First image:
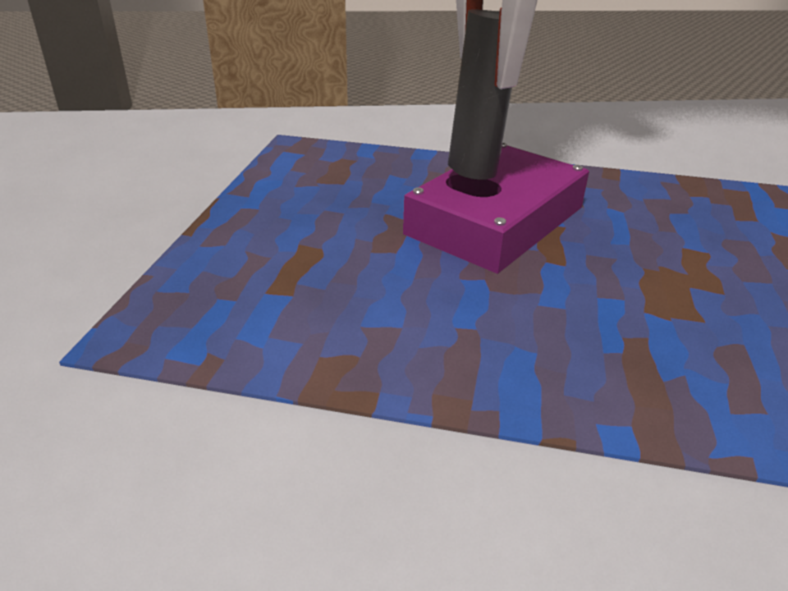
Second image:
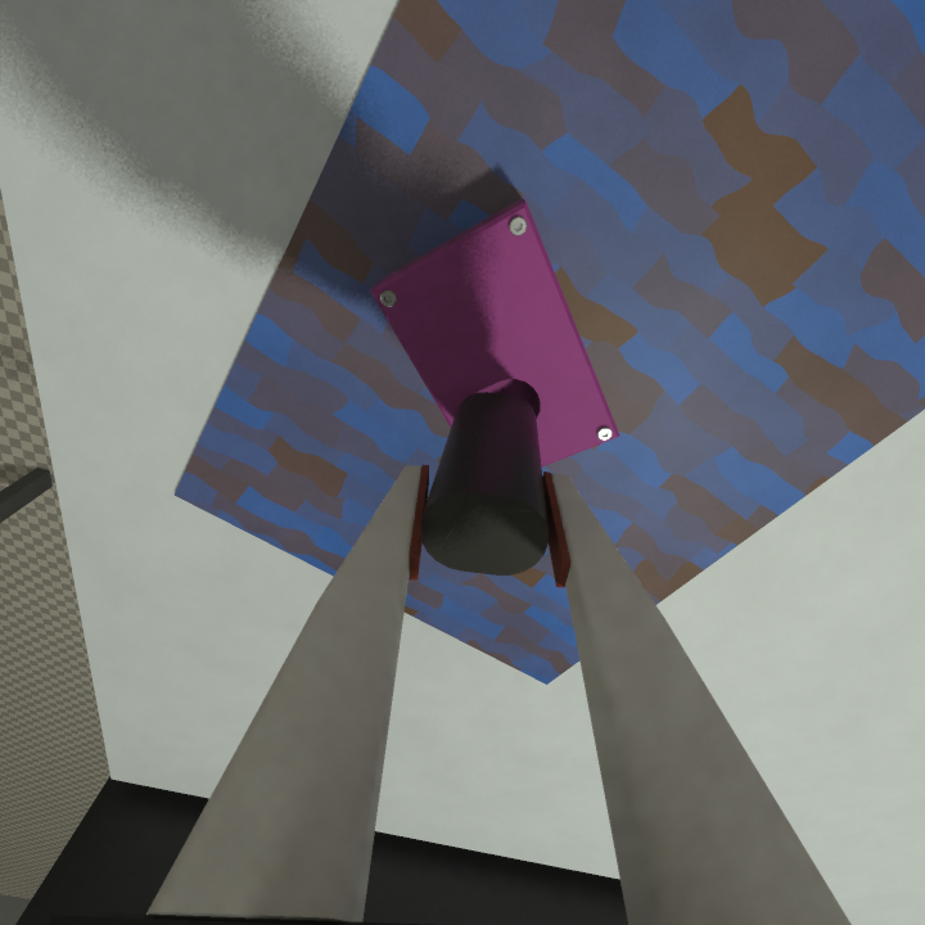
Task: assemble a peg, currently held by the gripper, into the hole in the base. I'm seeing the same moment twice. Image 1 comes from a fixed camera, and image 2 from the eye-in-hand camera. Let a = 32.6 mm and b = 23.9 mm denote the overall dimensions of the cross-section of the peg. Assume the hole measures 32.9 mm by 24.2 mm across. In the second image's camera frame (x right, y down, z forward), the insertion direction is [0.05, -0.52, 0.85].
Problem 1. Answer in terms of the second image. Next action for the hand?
Swing the peg's tail end 2° to the right and 5° further from the camera, pivoting on its tip. Turn it 31° anticlockwise, as seen from its tail end. Shift the peg 2.5 mm to the right. Then guide it straight in.
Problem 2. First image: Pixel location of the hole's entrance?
x=473, y=185
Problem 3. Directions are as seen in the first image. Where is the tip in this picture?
x=471, y=168
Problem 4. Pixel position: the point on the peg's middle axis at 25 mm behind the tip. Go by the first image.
x=478, y=124
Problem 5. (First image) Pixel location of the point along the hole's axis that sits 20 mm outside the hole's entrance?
x=476, y=151
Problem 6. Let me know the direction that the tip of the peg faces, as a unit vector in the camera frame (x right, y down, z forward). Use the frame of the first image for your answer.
[-0.09, 0.86, 0.51]
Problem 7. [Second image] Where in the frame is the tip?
x=495, y=421
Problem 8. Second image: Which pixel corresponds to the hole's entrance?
x=501, y=410
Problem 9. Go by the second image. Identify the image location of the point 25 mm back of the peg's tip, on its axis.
x=492, y=447
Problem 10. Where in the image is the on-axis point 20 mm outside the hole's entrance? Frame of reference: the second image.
x=502, y=433
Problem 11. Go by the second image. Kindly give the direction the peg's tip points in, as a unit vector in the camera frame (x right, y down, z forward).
[0.10, -0.44, 0.89]
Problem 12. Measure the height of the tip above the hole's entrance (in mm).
9.1 mm
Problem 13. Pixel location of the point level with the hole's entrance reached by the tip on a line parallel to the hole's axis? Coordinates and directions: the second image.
x=495, y=412
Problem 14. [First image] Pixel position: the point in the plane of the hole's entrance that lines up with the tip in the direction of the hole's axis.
x=470, y=183
